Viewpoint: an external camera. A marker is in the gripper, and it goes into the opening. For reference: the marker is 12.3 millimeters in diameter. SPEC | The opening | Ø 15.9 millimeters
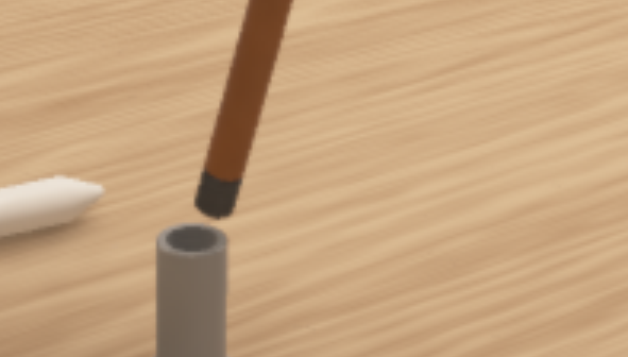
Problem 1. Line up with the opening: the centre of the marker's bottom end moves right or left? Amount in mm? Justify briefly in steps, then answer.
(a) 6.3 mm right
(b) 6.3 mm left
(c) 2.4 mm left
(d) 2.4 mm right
Leading end at [213, 208], opening at [191, 238]
Gap along the axis ≈ 8.0 mm
Pushed straight in, it lands at [213, 232]
Its miss has a component of 21.1 px right
Scale that way ≈ 3.34 px/mm
Offset = 21.1 / 3.34 = 6.3 mm
=> b
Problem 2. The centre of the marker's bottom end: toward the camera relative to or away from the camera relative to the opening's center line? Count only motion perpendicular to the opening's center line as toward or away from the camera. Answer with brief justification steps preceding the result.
Leading end at [213, 208], opening at [191, 238]
Gap along the axis ≈ 8.0 mm
Pushed straight in, it lands at [213, 232]
Its miss has a component of 6.3 px away from the camera
Scale that way ≈ 1.59 px/mm
Offset = 6.3 / 1.59 = 4.0 mm
=> Away
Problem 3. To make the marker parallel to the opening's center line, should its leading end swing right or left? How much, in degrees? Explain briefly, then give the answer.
Leading end at [213, 208]
50 mm back along its center line: [251, 69]
If it were straight, that would be at [214, 51]
The difference has a component of 36.9 px right
At about 3.44 px/mm, that's 36.9 / 3.44 = 10.7 mm
Its top leans asin(10.7 / 50) = 12° that way, so its leading end points left
=> 12 degrees right
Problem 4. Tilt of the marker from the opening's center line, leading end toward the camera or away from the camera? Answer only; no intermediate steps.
Away
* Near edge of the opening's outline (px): [191, 251]
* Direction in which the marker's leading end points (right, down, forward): [-0.22, 0.89, 0.40]
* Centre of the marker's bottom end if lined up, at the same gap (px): [192, 214]
